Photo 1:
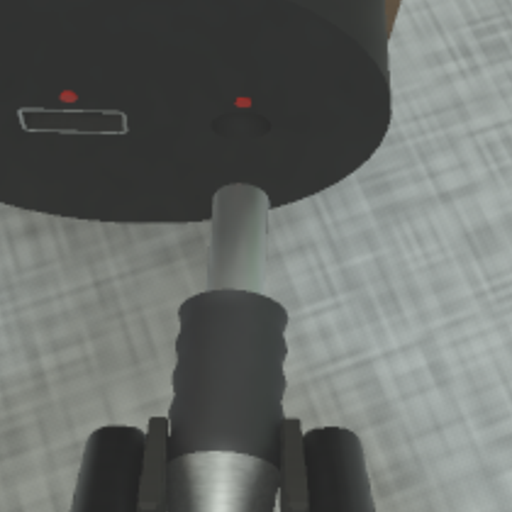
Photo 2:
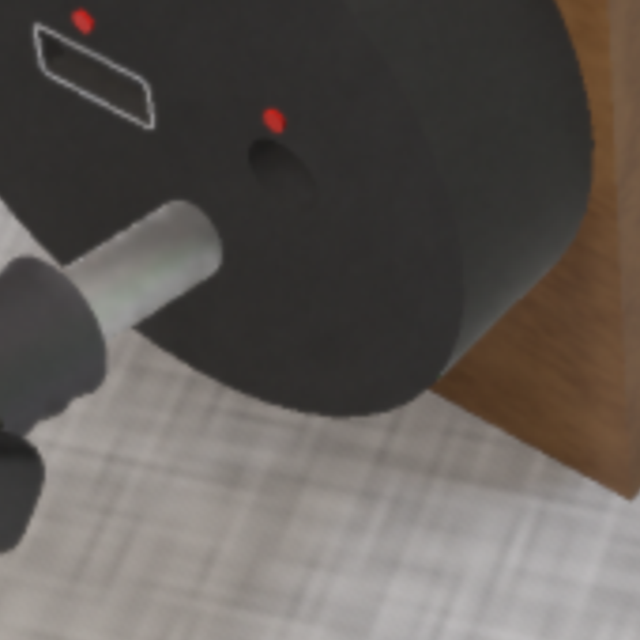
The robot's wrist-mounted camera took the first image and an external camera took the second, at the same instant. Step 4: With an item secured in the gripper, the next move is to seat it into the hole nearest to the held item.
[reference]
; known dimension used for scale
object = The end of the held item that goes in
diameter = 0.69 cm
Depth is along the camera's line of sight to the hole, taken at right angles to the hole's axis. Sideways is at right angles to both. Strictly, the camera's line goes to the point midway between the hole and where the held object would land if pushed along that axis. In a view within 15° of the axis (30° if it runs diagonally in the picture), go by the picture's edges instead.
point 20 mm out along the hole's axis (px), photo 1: [239, 271]
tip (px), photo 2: [193, 236]

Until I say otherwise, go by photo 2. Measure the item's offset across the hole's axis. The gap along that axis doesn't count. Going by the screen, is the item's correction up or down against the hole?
The correction is down on the screen.
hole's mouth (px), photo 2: [283, 176]
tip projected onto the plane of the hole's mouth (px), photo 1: [242, 117]
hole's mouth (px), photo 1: [241, 126]

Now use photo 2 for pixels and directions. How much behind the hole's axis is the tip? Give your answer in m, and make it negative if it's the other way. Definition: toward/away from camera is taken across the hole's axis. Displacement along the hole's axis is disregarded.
-0.002

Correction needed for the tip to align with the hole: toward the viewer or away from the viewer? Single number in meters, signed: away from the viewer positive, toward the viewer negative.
0.002
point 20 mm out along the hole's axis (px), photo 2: [129, 319]
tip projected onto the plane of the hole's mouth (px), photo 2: [281, 156]
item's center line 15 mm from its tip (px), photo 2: [64, 318]

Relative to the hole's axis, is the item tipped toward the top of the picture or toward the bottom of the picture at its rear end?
up

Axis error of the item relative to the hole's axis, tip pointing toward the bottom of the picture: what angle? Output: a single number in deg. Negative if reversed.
8

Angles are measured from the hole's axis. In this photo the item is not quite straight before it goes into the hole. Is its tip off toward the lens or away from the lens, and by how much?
Away from the lens, 6°

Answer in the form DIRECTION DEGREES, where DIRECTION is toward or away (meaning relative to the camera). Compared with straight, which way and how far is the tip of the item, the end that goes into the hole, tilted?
away 6
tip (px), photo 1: [241, 198]
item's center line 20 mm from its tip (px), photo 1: [231, 346]

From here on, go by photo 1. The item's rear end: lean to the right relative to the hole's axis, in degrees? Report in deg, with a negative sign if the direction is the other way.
-3

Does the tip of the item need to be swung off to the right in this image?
No.
